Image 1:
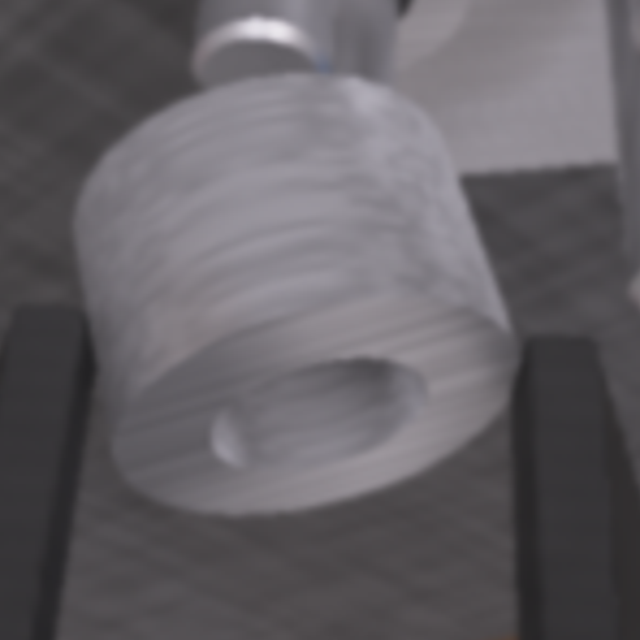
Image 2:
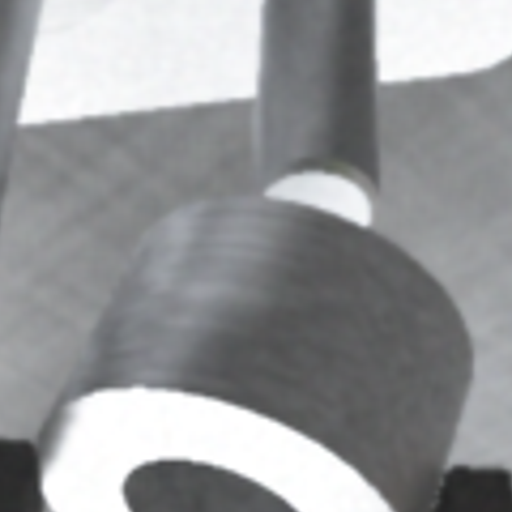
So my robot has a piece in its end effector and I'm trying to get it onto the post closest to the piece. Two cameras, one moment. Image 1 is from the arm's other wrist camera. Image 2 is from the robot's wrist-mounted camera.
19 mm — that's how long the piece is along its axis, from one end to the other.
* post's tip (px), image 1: (260, 79)
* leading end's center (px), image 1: (263, 205)
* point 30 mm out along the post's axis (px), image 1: (232, 388)
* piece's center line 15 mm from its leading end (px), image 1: (306, 366)
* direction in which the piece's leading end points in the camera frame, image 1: [-0.23, -0.84, 0.49]
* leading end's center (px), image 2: (297, 332)
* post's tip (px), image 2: (313, 214)
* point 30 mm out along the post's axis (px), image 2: (305, 507)
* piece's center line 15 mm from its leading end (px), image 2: (238, 476)
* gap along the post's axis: 13.3 mm
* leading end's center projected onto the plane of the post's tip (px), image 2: (301, 214)
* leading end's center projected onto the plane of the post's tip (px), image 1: (274, 79)
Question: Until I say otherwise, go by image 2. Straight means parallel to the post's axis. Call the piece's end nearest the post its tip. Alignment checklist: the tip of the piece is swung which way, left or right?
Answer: right
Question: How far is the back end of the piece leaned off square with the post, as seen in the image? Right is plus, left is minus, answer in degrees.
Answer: -16°
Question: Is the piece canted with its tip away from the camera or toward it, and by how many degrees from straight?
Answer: Tip away from the camera, 2°
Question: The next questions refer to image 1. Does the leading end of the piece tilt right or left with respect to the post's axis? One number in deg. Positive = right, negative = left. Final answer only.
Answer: -16
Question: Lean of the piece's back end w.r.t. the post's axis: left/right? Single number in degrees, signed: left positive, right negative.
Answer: -16
